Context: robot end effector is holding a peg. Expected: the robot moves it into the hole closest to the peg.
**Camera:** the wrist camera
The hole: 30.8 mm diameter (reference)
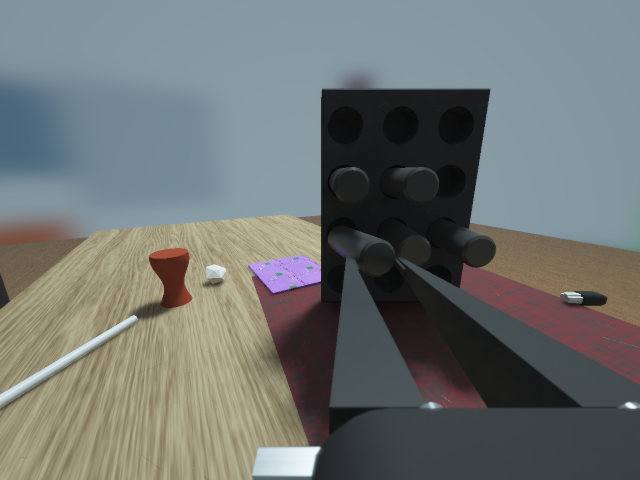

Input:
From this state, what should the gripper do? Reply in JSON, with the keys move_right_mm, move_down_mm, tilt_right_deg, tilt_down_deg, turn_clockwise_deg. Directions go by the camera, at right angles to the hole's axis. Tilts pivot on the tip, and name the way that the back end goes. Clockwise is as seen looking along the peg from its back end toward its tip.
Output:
{"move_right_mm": 2.9, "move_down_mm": -4.6, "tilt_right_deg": -13, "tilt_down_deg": 6, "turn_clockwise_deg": 0}
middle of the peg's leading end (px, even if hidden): (340, 238)
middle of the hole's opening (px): (342, 233)
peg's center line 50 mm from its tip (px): (358, 248)
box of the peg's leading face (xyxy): [329, 227, 350, 249]

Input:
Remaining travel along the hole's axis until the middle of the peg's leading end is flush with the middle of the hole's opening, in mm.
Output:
Unclear from nearly end-on: roughly 0 to 10 mm. A side view would help.
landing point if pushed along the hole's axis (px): (339, 237)
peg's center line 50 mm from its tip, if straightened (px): (344, 255)
